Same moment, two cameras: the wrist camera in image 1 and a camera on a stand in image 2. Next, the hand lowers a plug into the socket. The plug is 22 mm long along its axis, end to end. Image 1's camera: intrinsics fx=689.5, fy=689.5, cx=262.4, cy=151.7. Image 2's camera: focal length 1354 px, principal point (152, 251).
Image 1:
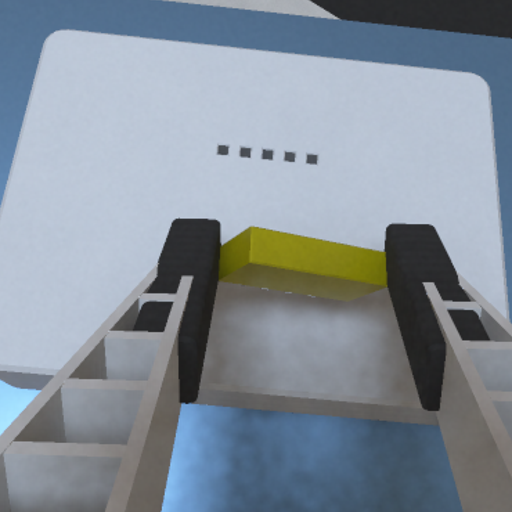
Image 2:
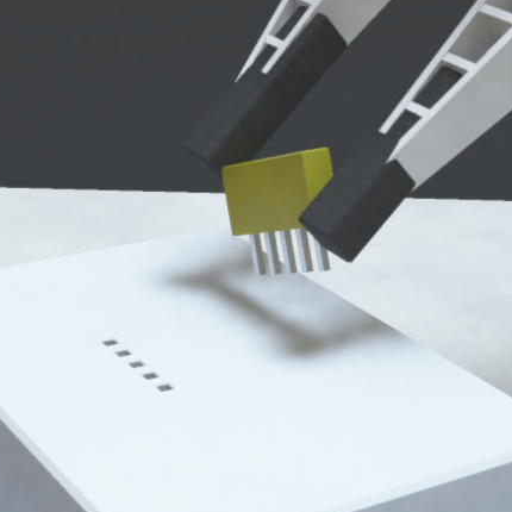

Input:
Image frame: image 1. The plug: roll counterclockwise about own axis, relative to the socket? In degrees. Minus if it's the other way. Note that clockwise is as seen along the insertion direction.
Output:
2.6
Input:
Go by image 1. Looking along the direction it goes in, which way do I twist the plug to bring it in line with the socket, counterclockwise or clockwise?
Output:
Twist it 2.6° clockwise.
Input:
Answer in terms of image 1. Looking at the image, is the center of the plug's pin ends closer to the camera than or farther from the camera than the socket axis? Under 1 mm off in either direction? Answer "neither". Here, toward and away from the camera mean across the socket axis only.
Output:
closer
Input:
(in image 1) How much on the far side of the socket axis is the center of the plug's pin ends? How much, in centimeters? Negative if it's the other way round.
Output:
-3.3
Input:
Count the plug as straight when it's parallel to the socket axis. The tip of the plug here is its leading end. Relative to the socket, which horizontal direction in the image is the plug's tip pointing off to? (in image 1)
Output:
Left
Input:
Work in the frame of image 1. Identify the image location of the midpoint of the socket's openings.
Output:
(267, 154)
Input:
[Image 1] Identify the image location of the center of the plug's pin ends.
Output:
(264, 285)
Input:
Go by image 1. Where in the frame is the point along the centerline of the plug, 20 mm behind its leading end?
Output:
(317, 259)
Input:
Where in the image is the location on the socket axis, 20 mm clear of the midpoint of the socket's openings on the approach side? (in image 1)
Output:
(276, 110)
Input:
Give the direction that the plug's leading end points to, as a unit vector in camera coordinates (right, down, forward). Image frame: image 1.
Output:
[-0.44, 0.37, 0.82]
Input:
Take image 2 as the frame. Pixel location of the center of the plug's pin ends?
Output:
(291, 273)
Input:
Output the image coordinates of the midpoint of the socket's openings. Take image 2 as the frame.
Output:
(136, 363)
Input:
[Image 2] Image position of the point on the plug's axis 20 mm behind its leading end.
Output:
(274, 167)
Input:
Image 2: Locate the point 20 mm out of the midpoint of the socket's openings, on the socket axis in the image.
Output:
(137, 258)
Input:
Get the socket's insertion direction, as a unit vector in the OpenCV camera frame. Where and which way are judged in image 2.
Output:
[-0.01, 0.93, 0.36]
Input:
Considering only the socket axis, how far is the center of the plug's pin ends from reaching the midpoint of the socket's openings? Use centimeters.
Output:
1.1 cm
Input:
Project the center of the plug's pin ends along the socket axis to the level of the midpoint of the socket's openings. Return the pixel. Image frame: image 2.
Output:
(288, 326)
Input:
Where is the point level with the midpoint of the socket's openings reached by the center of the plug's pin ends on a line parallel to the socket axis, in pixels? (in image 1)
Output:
(260, 299)
